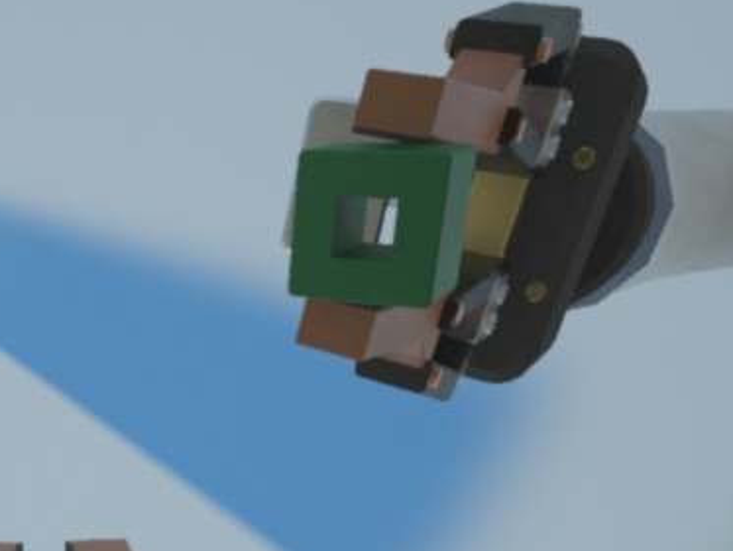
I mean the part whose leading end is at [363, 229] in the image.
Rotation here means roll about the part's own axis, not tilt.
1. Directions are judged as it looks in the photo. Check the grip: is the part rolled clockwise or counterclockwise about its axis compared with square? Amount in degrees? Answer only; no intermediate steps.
8° counterclockwise
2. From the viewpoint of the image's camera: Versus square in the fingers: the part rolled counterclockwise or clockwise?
counterclockwise
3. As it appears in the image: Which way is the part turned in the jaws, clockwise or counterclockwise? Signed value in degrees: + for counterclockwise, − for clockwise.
8
